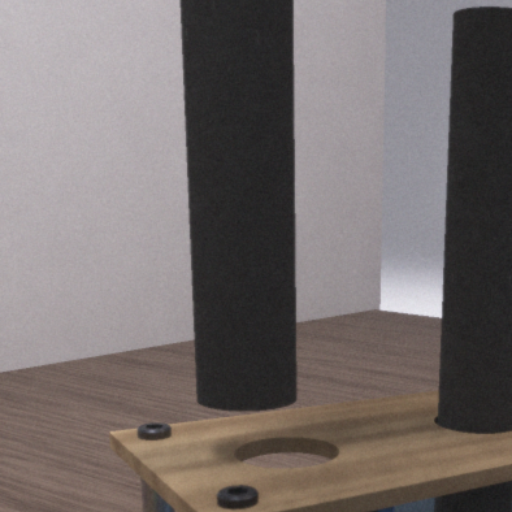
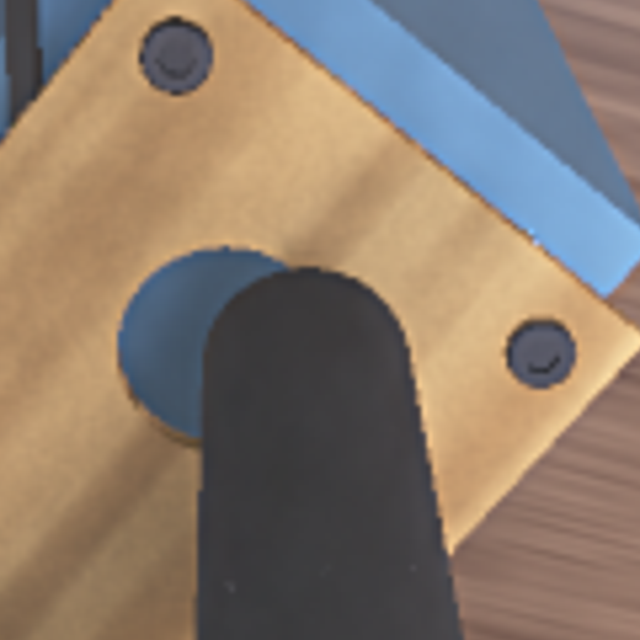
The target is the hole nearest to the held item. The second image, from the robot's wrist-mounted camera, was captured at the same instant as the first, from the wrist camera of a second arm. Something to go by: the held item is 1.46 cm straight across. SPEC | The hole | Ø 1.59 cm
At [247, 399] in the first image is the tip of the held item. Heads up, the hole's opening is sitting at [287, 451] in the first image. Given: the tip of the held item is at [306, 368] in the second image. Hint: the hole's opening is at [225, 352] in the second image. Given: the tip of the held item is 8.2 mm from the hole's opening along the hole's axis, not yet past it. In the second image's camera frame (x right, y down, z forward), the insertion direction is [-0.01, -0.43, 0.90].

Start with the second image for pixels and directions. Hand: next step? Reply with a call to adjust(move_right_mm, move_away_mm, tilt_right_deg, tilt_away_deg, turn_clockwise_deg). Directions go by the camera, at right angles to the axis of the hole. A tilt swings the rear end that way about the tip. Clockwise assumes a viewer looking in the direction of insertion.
adjust(-5.7, 1.4, 0, 0, 0)
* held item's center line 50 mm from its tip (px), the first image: [238, 40]
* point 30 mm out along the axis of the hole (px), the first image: [285, 254]
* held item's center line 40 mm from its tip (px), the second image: [324, 599]
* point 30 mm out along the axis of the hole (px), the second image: [225, 506]
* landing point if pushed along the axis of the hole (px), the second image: [303, 331]
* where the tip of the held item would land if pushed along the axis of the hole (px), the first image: [249, 450]
